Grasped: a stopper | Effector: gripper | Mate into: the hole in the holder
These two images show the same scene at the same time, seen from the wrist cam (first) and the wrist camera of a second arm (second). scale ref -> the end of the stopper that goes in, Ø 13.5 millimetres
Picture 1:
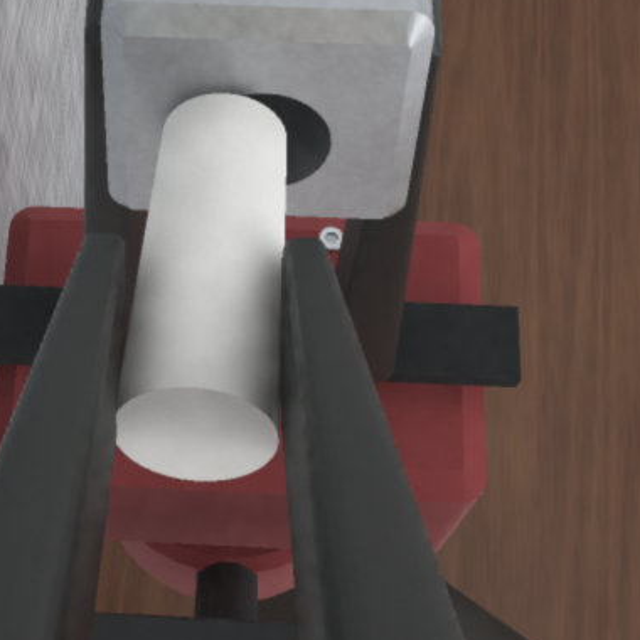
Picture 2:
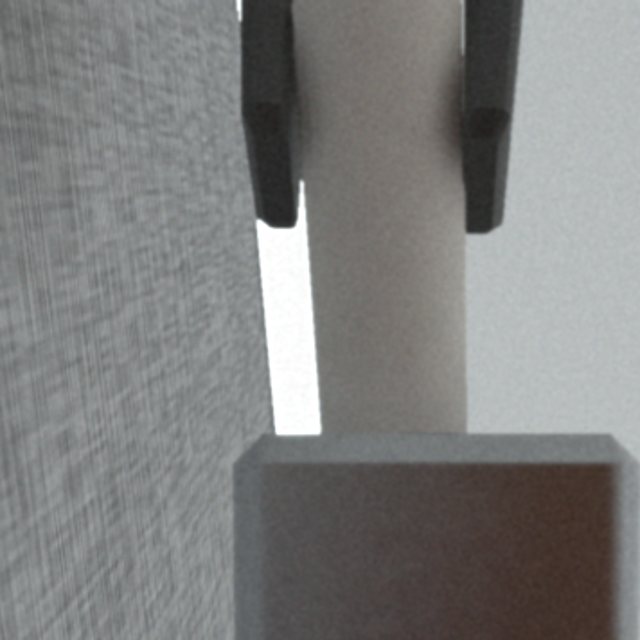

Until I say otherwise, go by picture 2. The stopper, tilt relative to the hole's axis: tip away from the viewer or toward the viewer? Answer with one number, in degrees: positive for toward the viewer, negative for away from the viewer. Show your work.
Tip at (394, 438)
30 mm back along its center line: (379, 77)
If it were straight, that would be at (393, 77)
The difference has a component of 0.1 px toward the viewer
At about 3.41 px/mm, that's 0.1 / 3.41 = 0.0 mm
Its tail end leans asin(0.0 / 30) = 0° that way
Answer: 0
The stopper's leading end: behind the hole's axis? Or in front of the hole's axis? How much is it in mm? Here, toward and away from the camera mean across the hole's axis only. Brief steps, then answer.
Picture 2: tip at (394, 438), hole at (440, 442)
Picture 1: tip at (224, 138), hole at (263, 142)
Let g be the gap along the axis, d the offset away from picture 2's camera, and s the offset to the right in picture 2
s ≈ -3.9 mm
In picture 2 it looks 0.4 mm out along the axis: 1.0 g - 0.06 d = 0.4
In picture 1 it looks -0.3 mm out along the axis: 0.71 g - 0.7 d + 0.01 s = -0.3
Solving: g = 0.4 mm, d = 0.8 mm
Answer: Behind, 0.8 mm
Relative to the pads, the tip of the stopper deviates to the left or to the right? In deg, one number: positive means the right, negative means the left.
4
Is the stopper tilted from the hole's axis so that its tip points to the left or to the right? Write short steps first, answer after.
Tip at (394, 438)
30 mm back along its center line: (379, 77)
If it were straight, that would be at (393, 77)
The difference has a component of 14.2 px to the left
At about 11.9 px/mm, that's 14.2 / 11.9 = 1.2 mm
Its tail end leans asin(1.2 / 30) = 2° that way, so its tip points to the right
Answer: Right
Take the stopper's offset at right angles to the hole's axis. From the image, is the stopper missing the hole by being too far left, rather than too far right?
Yes
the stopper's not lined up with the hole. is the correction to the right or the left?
to the right
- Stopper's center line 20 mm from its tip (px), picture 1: (209, 292)
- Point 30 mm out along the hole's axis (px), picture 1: (258, 384)
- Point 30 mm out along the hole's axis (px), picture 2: (440, 80)
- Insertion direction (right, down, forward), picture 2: [0.00, 1.00, 0.07]
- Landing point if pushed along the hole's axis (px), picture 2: (394, 442)
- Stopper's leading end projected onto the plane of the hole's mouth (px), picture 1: (224, 135)
